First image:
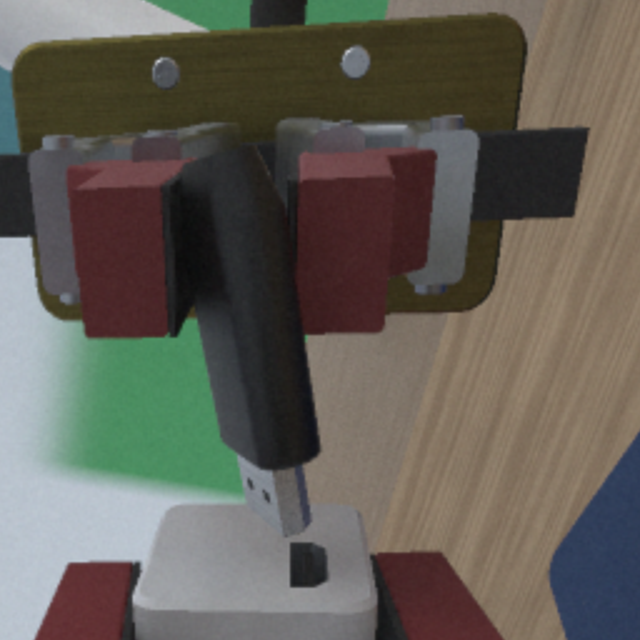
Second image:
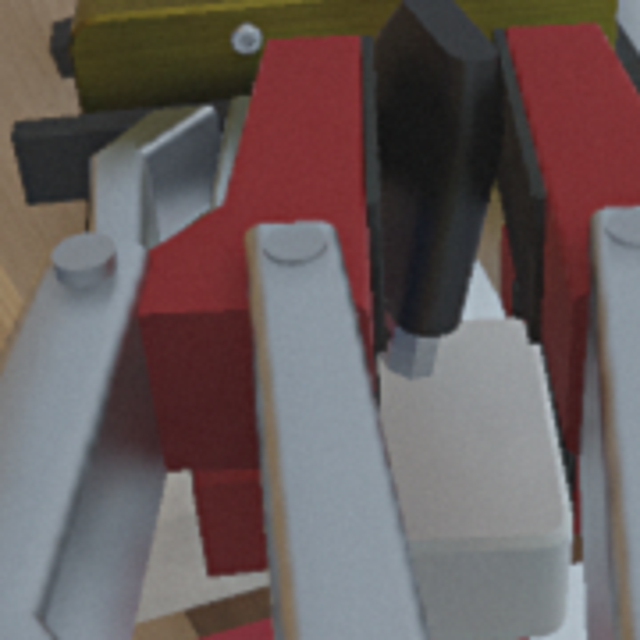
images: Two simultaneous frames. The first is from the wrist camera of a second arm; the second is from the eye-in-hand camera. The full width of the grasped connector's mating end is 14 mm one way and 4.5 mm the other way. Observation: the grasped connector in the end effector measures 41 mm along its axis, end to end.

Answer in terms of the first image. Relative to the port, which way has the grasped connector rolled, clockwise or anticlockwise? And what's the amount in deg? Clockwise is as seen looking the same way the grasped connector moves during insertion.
21 degrees anticlockwise
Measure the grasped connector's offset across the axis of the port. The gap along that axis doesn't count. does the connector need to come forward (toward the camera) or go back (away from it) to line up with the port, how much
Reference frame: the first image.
back, 0.9 mm
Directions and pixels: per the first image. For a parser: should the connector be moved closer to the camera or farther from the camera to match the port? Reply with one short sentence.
It should be moved farther from the camera.
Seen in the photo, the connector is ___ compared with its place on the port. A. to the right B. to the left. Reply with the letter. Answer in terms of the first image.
B
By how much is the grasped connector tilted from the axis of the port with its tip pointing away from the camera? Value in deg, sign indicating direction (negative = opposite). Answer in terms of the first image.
0
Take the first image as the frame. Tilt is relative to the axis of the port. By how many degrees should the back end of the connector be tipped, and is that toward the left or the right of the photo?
10°, toward the right.
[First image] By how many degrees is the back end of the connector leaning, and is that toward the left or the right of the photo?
10°, toward the left.
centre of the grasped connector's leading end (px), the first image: (281, 517)
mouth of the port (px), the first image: (308, 563)
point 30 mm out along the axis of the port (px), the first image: (316, 322)
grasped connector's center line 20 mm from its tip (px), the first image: (252, 357)
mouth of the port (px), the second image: (359, 388)
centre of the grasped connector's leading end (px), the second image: (388, 338)
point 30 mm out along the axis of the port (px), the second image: (345, 179)
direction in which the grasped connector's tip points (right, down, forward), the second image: [-0.13, 0.82, 0.55]
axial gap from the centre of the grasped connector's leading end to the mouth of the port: 6.8 mm
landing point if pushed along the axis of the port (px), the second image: (390, 381)
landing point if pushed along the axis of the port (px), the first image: (280, 566)
